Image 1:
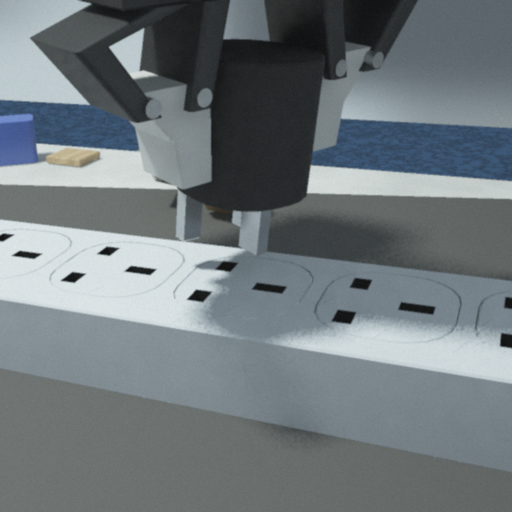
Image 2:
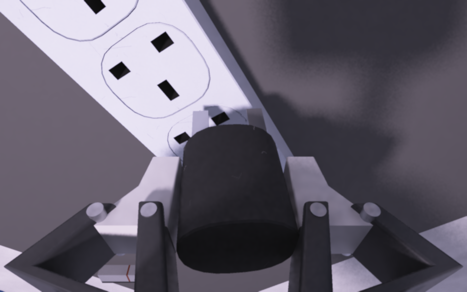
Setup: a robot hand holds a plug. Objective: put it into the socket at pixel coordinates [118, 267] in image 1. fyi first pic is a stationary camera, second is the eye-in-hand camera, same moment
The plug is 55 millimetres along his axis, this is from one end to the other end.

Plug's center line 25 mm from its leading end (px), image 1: [243, 160]
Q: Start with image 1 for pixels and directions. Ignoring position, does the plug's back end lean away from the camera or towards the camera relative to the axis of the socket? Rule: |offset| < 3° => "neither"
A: neither
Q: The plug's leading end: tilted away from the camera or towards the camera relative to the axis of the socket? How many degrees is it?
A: 2° away
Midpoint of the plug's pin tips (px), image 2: [227, 129]
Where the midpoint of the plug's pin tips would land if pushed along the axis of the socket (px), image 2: [227, 119]
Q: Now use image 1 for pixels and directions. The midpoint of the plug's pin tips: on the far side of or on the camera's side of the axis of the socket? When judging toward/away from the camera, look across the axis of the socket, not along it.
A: Camera's side
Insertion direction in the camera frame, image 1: [0.03, 0.88, 0.47]
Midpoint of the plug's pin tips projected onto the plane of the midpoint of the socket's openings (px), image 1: [236, 264]
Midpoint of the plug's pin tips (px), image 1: [236, 241]
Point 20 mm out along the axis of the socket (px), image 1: [113, 204]
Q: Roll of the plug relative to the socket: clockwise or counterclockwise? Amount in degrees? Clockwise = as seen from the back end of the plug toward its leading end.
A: 30° clockwise
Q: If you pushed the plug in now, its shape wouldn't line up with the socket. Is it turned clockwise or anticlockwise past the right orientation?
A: It's turned clockwise past it.
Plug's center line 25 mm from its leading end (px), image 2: [231, 173]
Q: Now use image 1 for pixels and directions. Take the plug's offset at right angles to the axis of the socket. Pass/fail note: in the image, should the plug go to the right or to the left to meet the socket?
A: To the left
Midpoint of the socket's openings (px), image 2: [156, 76]
